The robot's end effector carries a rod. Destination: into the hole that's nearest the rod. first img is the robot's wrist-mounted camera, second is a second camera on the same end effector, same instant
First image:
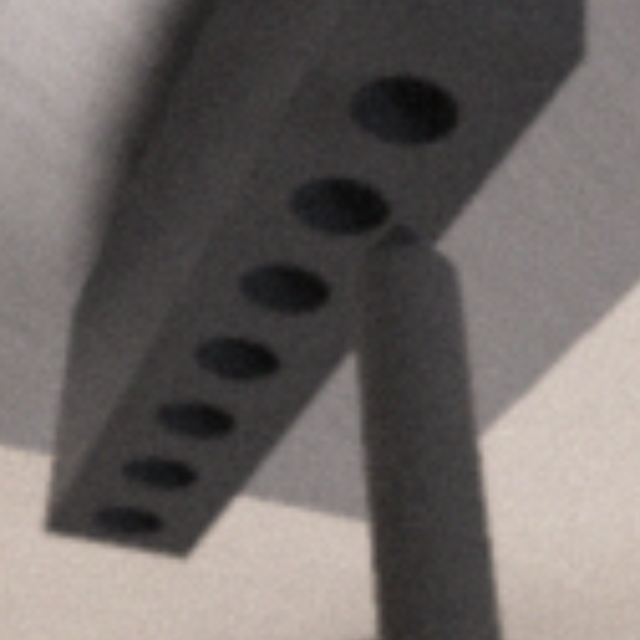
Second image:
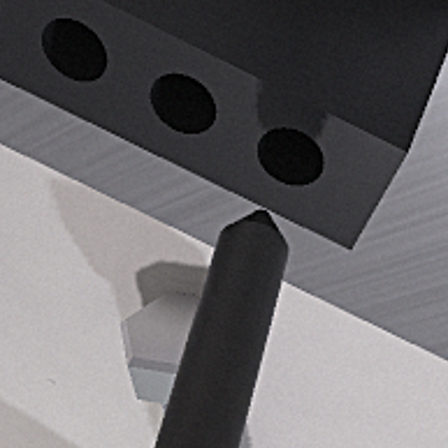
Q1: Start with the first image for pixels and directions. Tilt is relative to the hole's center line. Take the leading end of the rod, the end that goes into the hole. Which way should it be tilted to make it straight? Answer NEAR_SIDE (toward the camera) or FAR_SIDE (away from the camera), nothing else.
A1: NEAR_SIDE
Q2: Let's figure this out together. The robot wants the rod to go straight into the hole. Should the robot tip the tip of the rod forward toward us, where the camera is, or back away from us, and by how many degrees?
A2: Forward toward us, 6.0 degrees.
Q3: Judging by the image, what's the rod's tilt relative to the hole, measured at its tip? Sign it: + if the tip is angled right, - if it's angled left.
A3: -6.6°
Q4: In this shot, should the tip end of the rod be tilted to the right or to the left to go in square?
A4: It should be tilted to the right.
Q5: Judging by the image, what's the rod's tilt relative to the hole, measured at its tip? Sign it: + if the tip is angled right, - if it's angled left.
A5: -6.6°
